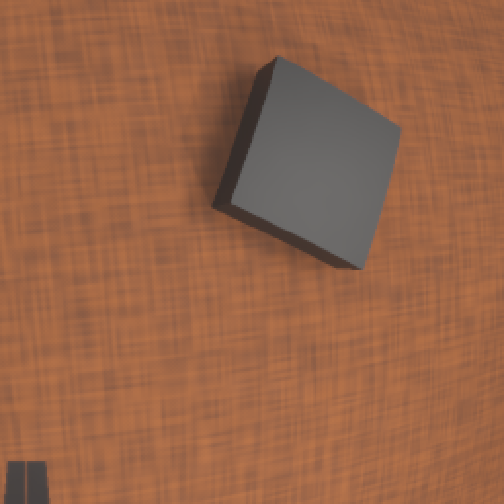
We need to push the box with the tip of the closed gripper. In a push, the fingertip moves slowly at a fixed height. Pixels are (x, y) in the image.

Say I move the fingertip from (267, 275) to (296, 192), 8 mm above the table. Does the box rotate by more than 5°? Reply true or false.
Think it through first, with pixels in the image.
In the image, it goes mostly up.
The center of mass is at (312, 165). Projected to the push's height, it's at (306, 167).
The push's line passes through the center of mass.
Pushing up, through the center of mass, slides it with almost no turn.
Answer: false
